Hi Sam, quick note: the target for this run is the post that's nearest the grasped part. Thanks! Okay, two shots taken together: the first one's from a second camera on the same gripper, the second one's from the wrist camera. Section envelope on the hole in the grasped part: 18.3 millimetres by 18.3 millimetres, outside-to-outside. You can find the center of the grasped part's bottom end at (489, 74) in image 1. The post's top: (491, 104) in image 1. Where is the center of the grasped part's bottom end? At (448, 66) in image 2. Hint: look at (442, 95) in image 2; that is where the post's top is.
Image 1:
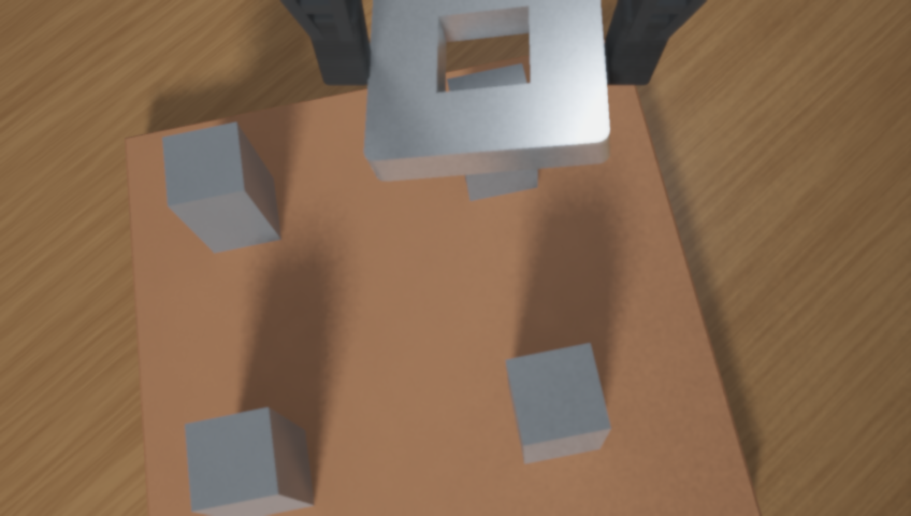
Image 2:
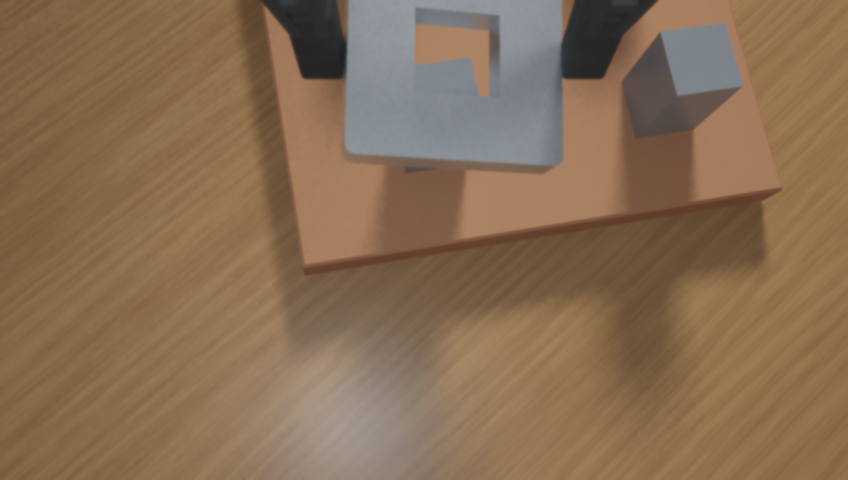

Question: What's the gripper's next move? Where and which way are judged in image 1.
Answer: Swing the grasped part's rear end 6 degrees to the right and 5 degrees nearer to the camera, pivoting on its leading end. Roll it 11 degrees anticlockwise, as seen from its rear end. Shift the grasped part 1 mm further from the camera. Then slide it straight on.
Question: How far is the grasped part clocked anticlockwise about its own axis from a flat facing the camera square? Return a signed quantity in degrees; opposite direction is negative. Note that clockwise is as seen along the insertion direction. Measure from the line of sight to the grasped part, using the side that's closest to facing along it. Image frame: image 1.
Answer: -12
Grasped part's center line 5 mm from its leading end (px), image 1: (485, 59)
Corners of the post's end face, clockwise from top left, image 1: (446, 78), (522, 63), (538, 130), (460, 146)
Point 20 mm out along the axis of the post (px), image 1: (487, 54)
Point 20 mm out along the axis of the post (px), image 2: (452, 58)
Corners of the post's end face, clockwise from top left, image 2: (400, 66), (470, 57), (484, 123), (413, 134)
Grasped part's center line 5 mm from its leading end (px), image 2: (453, 58)
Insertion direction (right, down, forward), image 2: [-0.08, 0.23, 0.97]
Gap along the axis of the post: 14 mm
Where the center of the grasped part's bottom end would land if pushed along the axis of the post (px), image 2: (441, 91)
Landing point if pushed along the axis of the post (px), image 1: (492, 107)
